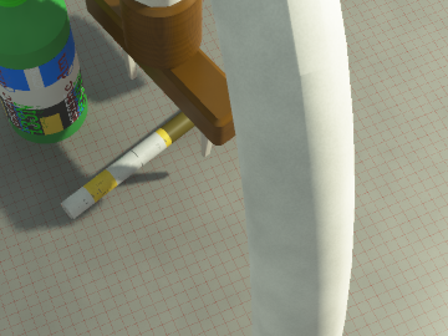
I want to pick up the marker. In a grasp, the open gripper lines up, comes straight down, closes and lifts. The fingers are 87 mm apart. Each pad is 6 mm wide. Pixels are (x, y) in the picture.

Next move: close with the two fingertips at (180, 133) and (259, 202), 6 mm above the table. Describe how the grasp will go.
A finger hits the marker on the way in.
